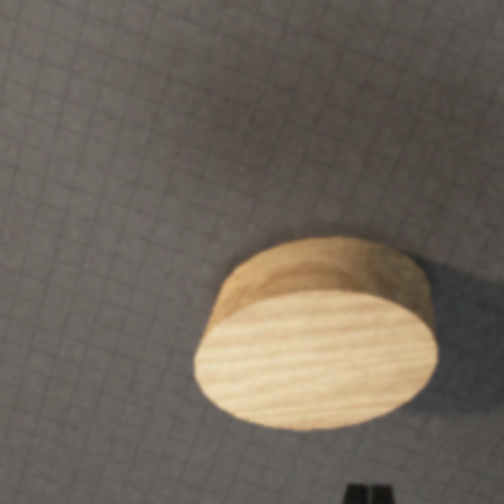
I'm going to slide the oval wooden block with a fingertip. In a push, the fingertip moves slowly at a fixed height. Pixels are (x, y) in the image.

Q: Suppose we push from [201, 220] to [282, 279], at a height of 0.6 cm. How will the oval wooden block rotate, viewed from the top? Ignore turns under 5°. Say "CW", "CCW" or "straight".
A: straight
